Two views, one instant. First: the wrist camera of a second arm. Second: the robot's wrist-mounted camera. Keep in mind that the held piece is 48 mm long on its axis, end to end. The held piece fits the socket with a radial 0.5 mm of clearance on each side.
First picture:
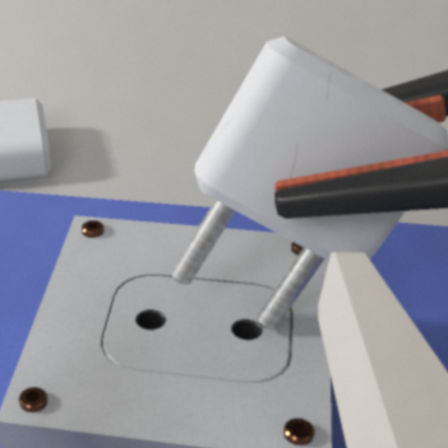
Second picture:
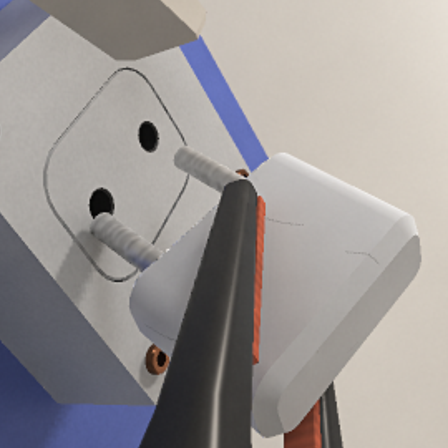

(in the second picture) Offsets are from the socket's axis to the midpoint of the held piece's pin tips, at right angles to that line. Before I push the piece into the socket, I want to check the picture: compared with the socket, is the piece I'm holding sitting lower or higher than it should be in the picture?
lower
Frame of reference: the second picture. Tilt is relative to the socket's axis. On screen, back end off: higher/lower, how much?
Lower, 29°
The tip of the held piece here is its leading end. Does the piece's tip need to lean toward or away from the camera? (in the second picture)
It needs to lean toward the camera.
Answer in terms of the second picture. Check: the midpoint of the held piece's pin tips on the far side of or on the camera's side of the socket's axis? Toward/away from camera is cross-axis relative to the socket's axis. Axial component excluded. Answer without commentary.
Camera's side
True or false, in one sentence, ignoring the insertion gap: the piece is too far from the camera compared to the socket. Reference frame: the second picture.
False, it is not too far from the camera.
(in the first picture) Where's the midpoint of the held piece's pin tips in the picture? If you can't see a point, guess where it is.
(222, 302)
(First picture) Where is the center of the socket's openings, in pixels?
(198, 324)
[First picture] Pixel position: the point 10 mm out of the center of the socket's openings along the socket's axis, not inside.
(200, 285)
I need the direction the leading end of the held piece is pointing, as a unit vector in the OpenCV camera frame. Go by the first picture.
[-0.45, 0.79, 0.42]
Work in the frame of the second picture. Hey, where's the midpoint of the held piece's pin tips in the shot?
(141, 188)
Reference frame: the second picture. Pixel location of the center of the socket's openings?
(126, 169)
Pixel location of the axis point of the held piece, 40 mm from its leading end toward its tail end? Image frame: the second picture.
(314, 299)
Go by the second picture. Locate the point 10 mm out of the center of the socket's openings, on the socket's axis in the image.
(169, 161)
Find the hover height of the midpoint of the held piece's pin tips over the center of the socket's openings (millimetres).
5.1 mm
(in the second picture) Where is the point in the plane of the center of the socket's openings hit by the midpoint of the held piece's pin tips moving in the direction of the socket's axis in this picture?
(119, 191)
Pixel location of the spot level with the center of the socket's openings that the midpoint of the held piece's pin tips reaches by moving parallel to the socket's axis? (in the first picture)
(221, 321)
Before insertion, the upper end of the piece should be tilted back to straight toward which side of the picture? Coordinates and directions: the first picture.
Left
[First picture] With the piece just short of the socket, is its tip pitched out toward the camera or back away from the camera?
Out toward the camera
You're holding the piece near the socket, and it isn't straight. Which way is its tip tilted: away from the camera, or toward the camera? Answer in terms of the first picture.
toward
